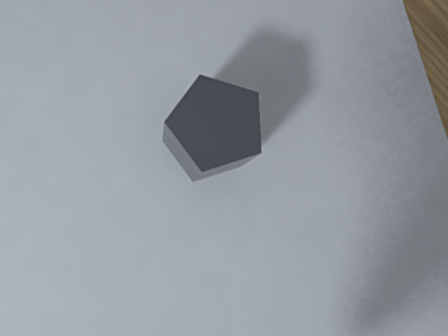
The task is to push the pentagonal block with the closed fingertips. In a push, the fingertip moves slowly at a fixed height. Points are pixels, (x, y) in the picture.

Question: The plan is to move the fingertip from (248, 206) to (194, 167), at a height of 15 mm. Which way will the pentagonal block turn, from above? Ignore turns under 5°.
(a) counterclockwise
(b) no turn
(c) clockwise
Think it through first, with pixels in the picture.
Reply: In the picture, it goes mostly left.
The center of mass is at (210, 132).
The push's line passes below the center of mass.
Pushing left, below the center of mass, turns it clockwise.
Answer: c
